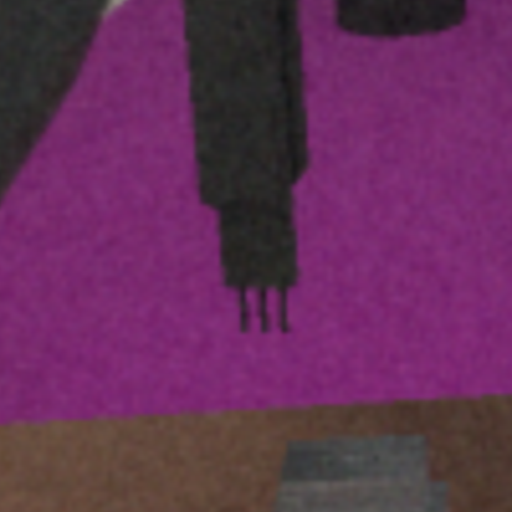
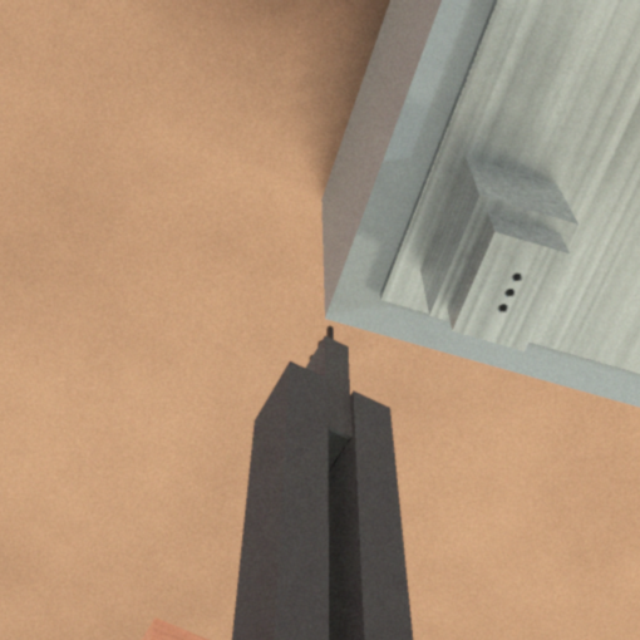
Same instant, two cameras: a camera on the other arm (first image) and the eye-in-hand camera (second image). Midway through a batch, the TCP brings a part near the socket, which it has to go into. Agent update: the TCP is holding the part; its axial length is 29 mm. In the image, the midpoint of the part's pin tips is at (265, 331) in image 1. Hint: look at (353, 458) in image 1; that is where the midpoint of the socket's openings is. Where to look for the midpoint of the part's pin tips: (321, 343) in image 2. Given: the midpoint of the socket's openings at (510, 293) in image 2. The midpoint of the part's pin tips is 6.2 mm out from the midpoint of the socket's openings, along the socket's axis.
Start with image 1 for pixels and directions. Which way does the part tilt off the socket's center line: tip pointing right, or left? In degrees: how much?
left, 1 degree
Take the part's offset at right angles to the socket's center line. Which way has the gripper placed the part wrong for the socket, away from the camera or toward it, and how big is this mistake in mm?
Away from the camera, 25.3 mm.
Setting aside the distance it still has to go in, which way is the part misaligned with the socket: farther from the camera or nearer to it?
Farther
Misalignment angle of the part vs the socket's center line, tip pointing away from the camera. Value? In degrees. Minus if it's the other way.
-1
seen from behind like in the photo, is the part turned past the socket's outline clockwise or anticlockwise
clockwise
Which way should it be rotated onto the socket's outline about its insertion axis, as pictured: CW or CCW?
CCW
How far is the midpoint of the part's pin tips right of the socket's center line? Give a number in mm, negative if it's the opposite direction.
-9.1
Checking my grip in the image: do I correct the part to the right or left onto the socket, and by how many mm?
Right, 9.1 mm
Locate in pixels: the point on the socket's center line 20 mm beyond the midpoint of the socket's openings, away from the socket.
(340, 297)
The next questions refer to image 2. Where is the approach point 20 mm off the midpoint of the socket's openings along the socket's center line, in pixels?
(534, 364)
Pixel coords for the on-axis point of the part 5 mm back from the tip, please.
(321, 360)
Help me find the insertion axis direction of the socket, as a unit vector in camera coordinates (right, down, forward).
[0.04, -0.48, 0.88]
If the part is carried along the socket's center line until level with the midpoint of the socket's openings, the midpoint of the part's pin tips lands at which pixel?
(320, 322)
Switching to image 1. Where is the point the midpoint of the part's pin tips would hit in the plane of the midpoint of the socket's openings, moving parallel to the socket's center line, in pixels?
(269, 377)
